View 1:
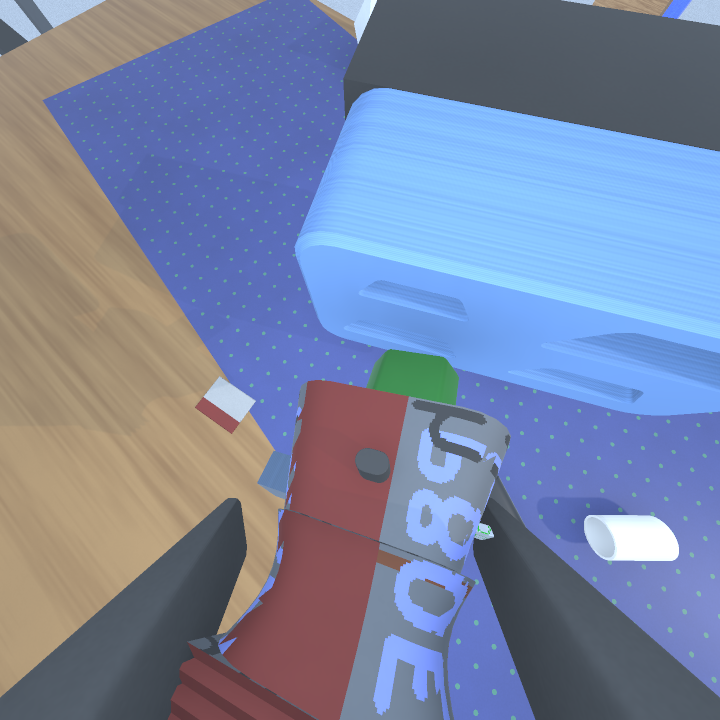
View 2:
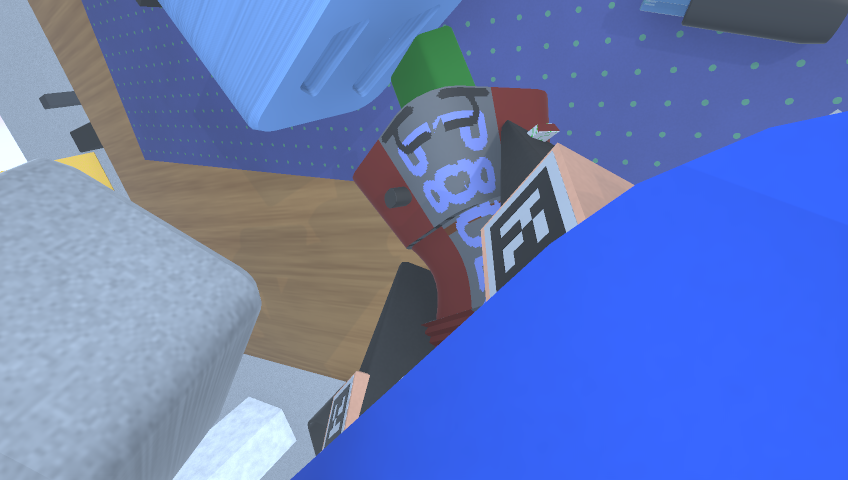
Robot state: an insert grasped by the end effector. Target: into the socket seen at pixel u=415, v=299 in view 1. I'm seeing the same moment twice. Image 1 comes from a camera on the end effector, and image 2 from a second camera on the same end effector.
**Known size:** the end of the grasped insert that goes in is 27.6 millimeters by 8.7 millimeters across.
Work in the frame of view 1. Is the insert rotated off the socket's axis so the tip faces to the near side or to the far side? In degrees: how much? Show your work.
If it were straight, the insert would be seen about 72° from end-on
It's seen about 52° from end-on
Its tail end leans 72 - 52 = 20° to the near side, so its tip points to the far side
So: 20° to the far side
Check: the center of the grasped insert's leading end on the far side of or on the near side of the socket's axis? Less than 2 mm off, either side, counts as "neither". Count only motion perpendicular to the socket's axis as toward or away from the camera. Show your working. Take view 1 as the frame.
View 1: tip at (415, 361), socket at (415, 299)
View 2: tip at (414, 58), socket at (329, 61)
Let g be the gap along the axis, d the offset away from view 1's camera, and s the offset to the right in view 1
s ≈ 4.0 mm
In view 1 it looks 18.7 mm out along the axis: 0.87 g + 0.5 d - 0.02 s = 18.7
In view 2 it looks 20.9 mm across the axis (right is positive): 0.68 d + 0.73 s = 20.9
Solving: g = 6.4 mm, d = 26.4 mm
So: far side
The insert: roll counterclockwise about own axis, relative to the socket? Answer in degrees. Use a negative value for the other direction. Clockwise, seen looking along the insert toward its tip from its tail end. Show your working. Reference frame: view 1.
Across its tip, its midline runs from (377, 355) to (457, 367)
Matched to the socket, that would run from (377, 349) to (454, 373)
So it's rolled about 14° counterclockwise
So: 14
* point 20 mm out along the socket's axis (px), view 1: (395, 378)
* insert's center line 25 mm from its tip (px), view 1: (398, 432)
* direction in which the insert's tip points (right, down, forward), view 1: [0.31, -0.76, 0.58]
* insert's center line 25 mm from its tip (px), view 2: (443, 134)
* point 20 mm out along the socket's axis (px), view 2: (375, 128)
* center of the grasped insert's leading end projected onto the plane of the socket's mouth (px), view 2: (401, 40)
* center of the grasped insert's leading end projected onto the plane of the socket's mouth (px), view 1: (420, 342)
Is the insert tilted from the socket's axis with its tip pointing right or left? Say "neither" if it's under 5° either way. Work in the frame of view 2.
right
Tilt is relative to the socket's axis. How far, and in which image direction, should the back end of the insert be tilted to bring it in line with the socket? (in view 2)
13° to the right
